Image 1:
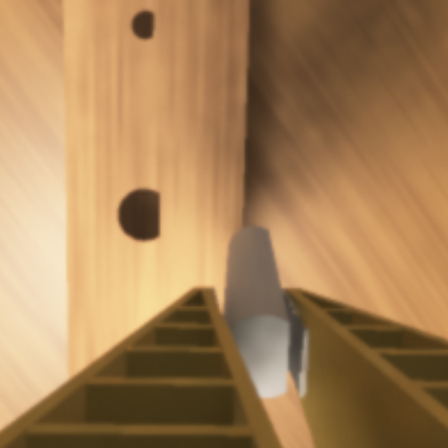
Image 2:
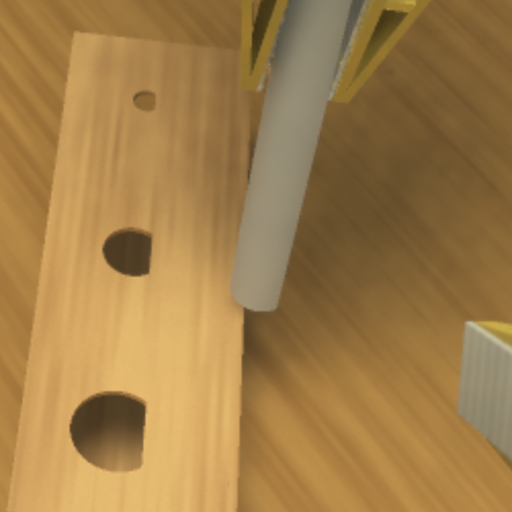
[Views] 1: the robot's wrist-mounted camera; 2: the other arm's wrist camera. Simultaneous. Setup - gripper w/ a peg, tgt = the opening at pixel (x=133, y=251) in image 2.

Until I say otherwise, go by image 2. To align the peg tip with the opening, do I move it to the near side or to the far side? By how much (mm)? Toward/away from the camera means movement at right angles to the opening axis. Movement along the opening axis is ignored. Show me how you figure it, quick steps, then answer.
Leading end at (259, 287), opening at (133, 251)
Gap along the axis ≈ 3.5 mm
Pushed straight in, it lands at (256, 296)
Its miss has a component of 14.2 px to the near side
Scale that way ≈ 3.51 px/mm
Offset = 14.2 / 3.51 = 4.0 mm
So: 4.0 mm to the far side
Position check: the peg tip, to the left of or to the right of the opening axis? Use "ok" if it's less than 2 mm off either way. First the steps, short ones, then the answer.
Leading end at (259, 287), opening at (133, 251)
Gap along the axis ≈ 3.5 mm
Pushed straight in, it lands at (256, 296)
Its miss has a component of 130.7 px right
Scale that way ≈ 4.46 px/mm
Offset = 130.7 / 4.46 = 29.3 mm
So: Right
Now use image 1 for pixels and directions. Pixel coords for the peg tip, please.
(253, 251)
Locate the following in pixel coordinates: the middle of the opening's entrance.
(144, 215)
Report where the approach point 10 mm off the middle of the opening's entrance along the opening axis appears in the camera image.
(142, 221)
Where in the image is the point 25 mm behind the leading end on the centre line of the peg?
(255, 270)
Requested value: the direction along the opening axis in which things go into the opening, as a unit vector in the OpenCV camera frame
[0.03, -0.22, 0.98]
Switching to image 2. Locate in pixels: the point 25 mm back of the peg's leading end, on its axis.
(275, 215)
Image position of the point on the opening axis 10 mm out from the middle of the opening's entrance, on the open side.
(138, 224)
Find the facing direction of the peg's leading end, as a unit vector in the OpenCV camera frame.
[0.03, 0.58, 0.81]
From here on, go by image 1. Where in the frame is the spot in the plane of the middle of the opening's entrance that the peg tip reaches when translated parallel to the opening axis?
(252, 248)
